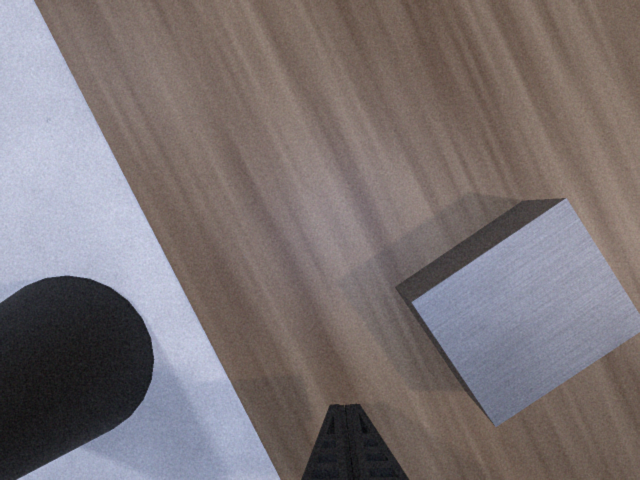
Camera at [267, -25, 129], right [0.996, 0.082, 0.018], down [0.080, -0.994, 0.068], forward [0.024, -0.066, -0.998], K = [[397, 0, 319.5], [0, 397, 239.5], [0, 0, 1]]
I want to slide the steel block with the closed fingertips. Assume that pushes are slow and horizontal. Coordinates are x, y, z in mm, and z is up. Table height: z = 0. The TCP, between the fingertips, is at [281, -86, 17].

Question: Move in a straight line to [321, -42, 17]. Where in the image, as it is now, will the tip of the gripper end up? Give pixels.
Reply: [496, 286]

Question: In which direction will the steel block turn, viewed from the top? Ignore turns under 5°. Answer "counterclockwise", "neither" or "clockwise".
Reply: clockwise

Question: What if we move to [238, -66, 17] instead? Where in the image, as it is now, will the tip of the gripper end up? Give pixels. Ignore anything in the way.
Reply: [199, 345]
